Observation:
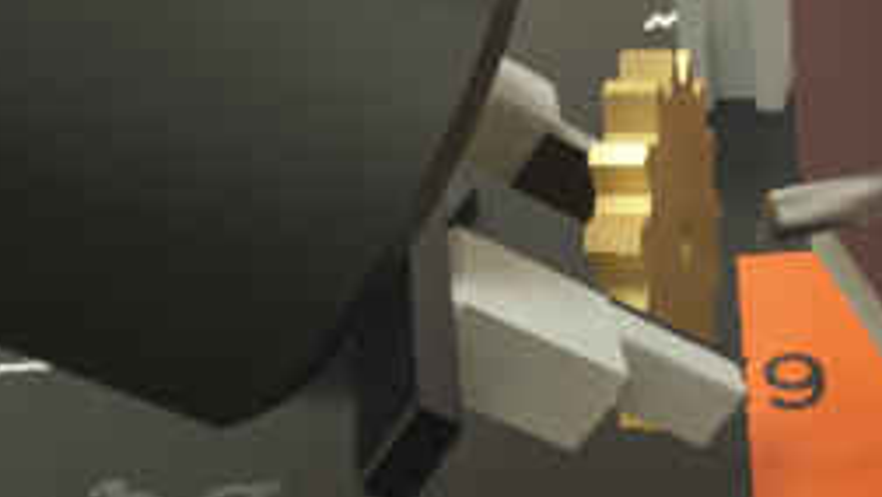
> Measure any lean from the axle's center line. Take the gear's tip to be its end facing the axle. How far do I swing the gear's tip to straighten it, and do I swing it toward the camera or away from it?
22°, away from the camera

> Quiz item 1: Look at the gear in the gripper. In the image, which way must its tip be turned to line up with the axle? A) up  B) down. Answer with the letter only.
A

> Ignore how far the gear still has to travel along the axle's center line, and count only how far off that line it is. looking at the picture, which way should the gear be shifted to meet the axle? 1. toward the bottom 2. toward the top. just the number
2

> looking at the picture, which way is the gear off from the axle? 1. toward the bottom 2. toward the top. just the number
1

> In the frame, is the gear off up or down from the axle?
down
